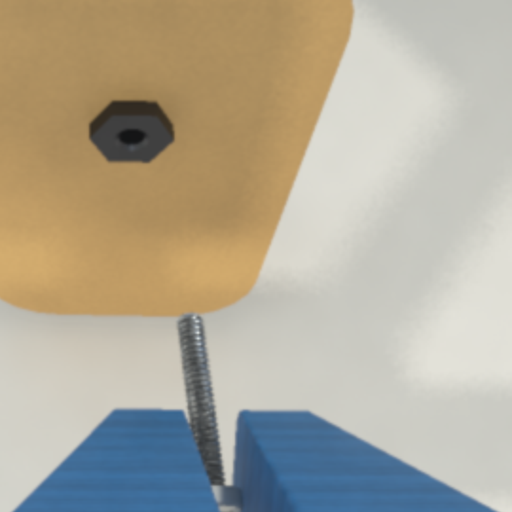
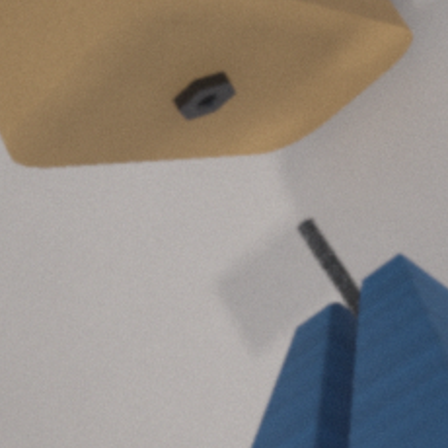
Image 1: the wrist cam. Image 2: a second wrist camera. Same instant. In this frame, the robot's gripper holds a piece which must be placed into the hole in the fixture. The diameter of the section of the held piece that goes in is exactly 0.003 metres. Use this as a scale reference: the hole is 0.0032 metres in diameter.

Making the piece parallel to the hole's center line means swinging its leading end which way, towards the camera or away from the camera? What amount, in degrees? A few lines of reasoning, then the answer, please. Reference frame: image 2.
If it were straight, the piece would be seen about 78° from end-on
It's seen about 76° from end-on
Its back end leans 78 - 76 = 2° towards the camera, so its leading end points away from the camera
Answer: 2° towards
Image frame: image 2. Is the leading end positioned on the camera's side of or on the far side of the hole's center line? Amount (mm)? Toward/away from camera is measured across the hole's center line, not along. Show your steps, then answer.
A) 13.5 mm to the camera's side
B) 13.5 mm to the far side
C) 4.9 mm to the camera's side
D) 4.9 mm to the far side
Image 2: leading end at [303, 222], hole at [208, 101]
Image 1: leading end at [189, 318], hole at [131, 139]
Let g be the gap along the axis, d the offset away from image 2's camera, and s the offset to the right in image 2
s ≈ 3.5 mm
In image 2 it looks 21.3 mm out along the axis: 0.92 g + 0.39 d - 0.01 s = 21.3
In image 1 it looks 5.8 mm across the axis (right is positive): -0.61 d + 0.8 s = 5.8
Solving: g = 25.3 mm, d = -4.9 mm
Answer: C
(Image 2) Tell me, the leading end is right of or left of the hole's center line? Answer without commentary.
Right
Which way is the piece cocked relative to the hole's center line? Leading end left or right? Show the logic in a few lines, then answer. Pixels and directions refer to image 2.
Leading end at [303, 222]
10 mm back along its center line: [343, 282]
If it were straight, that would be at [339, 285]
The difference has a component of 4.8 px right
At about 7.44 px/mm, that's 4.8 / 7.44 = 0.6 mm
Its back end leans asin(0.6 / 10) = 3° that way, so its leading end points left
Answer: Left
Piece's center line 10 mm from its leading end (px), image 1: [200, 404]
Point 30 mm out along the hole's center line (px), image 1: [136, 365]
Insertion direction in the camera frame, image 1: [0.01, -0.90, 0.43]
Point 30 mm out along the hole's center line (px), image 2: [301, 269]
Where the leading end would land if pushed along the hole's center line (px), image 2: [222, 79]
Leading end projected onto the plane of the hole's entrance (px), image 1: [180, 128]
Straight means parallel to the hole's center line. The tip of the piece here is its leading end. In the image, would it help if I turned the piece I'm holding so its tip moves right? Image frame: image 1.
Yes
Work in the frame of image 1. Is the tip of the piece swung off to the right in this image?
No.
